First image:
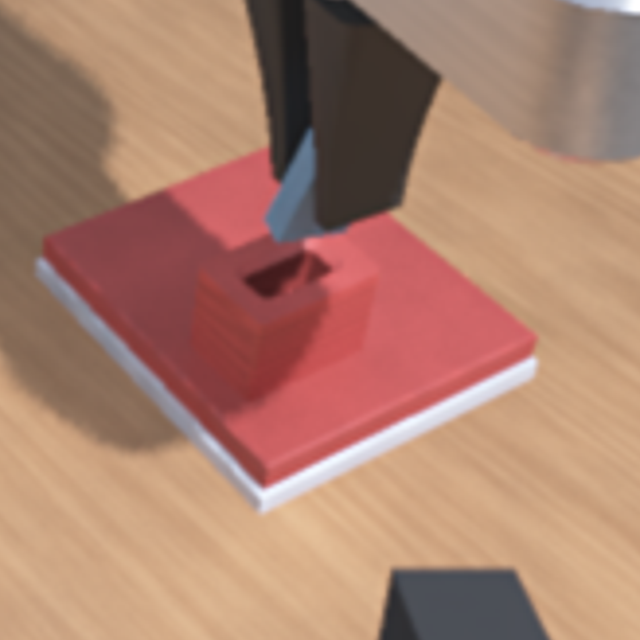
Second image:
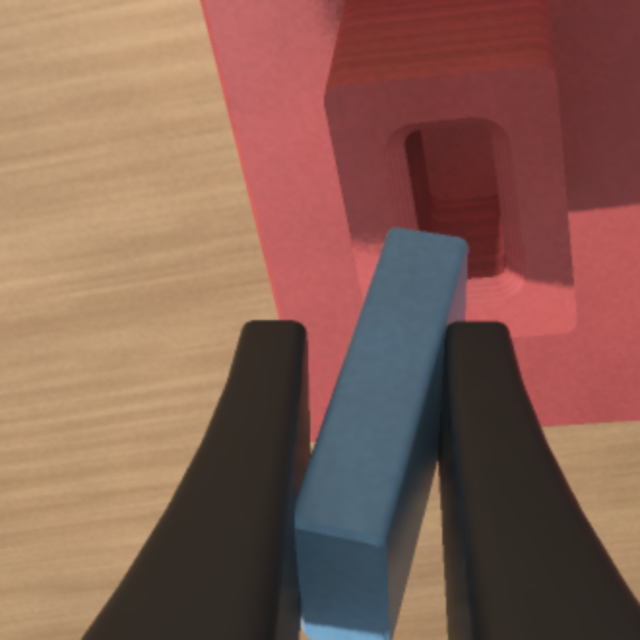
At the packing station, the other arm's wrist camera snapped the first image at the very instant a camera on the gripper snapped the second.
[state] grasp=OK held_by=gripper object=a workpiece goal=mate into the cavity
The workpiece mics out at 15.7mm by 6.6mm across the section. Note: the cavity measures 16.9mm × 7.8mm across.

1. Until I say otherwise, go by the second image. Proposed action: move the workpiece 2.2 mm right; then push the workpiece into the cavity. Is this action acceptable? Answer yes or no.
No. Swing the workpiece's tail end 10° right and 11° closer to the camera, pivoting on its leading end. Twist it 9° counterclockwise, as seen from its tail end. Then make that move, and push it straight in.
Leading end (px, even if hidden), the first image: (304, 227)
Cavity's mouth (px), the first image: (289, 267)
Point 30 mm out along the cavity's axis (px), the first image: (311, 140)
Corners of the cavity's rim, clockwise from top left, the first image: (241, 271), (311, 240), (337, 263), (266, 294)
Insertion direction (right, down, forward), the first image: [0.02, 0.69, 0.72]
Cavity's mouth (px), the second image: (456, 216)
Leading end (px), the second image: (428, 294)
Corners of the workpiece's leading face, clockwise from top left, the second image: (393, 226), (464, 238), (460, 356), (396, 345)
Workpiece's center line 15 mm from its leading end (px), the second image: (385, 439)
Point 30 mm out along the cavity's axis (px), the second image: (450, 451)
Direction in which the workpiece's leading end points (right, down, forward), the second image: [0.24, -0.67, 0.70]
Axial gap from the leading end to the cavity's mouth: 11.7 mm
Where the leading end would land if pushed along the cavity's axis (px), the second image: (432, 216)
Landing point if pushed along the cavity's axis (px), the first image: (295, 274)
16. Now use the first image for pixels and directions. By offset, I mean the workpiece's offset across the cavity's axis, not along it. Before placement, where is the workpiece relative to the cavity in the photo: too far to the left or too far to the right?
It's too far to the right.
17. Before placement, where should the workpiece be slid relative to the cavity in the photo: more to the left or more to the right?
It should be slid more to the left.
